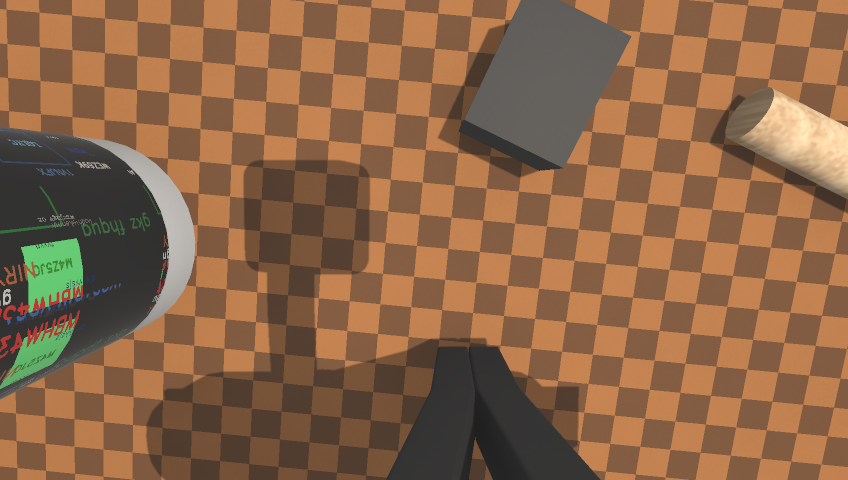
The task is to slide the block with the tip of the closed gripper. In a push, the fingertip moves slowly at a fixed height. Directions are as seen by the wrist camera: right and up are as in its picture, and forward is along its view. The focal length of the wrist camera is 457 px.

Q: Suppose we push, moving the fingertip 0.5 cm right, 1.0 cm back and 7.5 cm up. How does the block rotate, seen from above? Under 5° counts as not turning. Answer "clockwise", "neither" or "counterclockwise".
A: clockwise

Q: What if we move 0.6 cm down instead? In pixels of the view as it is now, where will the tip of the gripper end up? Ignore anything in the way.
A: (467, 391)

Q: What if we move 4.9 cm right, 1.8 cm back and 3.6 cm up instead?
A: (656, 256)

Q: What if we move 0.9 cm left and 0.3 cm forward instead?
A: (438, 367)

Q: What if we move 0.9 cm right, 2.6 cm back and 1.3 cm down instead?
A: (514, 450)
